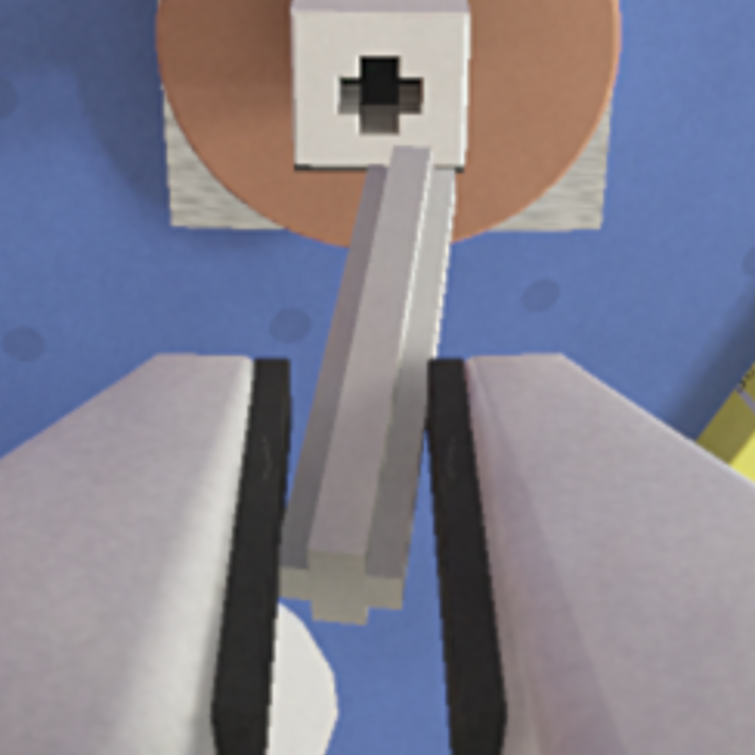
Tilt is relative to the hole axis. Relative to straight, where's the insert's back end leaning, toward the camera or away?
It's leaning away from the camera.

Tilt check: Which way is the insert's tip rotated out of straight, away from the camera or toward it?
The tip is rotated 8° toward the camera.

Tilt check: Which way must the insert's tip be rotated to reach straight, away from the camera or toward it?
The tip must be rotated 8° away from the camera.

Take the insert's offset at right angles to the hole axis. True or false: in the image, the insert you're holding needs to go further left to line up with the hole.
True

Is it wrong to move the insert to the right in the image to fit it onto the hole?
Yes

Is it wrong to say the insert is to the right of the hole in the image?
No

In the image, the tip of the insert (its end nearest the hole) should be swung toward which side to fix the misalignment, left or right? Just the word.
left

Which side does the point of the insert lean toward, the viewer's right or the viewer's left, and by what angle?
The viewer's right, 7°

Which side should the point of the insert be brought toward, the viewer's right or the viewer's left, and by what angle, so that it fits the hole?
The viewer's left, 7°

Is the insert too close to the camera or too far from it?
Too far

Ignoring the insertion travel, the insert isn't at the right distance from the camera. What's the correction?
Bring it closer to the camera.
